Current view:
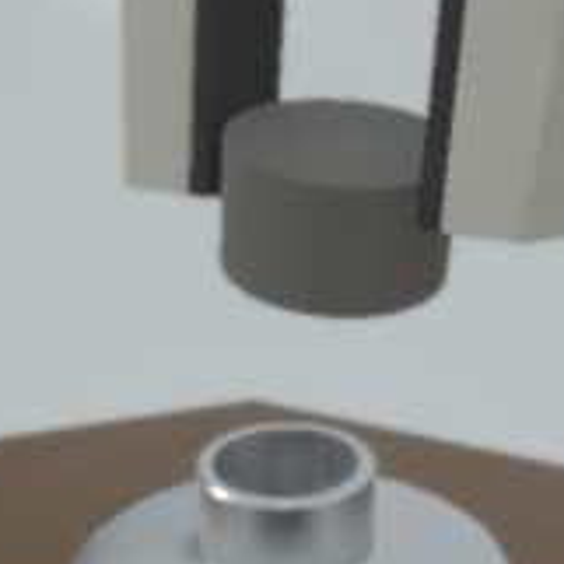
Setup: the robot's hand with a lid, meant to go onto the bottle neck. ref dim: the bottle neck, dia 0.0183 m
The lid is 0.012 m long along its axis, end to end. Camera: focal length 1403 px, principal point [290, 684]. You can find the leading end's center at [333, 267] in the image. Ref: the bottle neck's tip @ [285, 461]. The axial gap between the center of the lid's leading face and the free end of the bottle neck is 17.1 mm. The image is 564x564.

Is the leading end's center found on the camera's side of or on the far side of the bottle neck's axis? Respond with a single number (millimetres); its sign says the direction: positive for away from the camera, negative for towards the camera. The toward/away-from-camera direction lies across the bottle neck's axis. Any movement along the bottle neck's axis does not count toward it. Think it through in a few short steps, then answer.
Leading end at [333, 267], bottle neck at [285, 461]
Gap along the axis ≈ 17.1 mm
Pushed straight on, it lands at [333, 426]
Its miss has a component of 34.3 px away from the camera
Scale that way ≈ 4.43 px/mm
Offset = 34.3 / 4.43 = 7.7 mm
=> +7.7
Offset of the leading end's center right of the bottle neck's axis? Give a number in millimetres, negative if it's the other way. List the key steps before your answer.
Leading end at [333, 267], bottle neck at [285, 461]
Gap along the axis ≈ 17.1 mm
Pushed straight on, it lands at [333, 426]
Its miss has a component of 48.2 px right
Scale that way ≈ 9.68 px/mm
Offset = 48.2 / 9.68 = 5.0 mm
=> +5.0
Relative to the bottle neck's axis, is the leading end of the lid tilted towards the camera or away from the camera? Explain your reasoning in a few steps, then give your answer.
If it were straight, the lid would be seen about 70° from end-on
It's seen about 66° from end-on
Its tail end leans 70 - 66 = 4° towards the camera, so its leading end points away from the camera
=> away
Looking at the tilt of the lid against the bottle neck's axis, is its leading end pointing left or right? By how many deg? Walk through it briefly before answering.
Leading end at [333, 267]
10 mm back along its center line: [341, 166]
If it were straight, that would be at [332, 163]
The difference has a component of 8.6 px right
At about 10.67 px/mm, that's 8.6 / 10.67 = 0.8 mm
Its tail end leans asin(0.8 / 10) = 5° that way, so its leading end points left
=> left, 5 degrees
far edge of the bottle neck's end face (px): [286, 421]
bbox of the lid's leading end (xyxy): [219, 221, 445, 319]
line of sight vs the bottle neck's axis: 62 degrees
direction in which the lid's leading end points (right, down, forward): [-0.06, 0.75, 0.66]
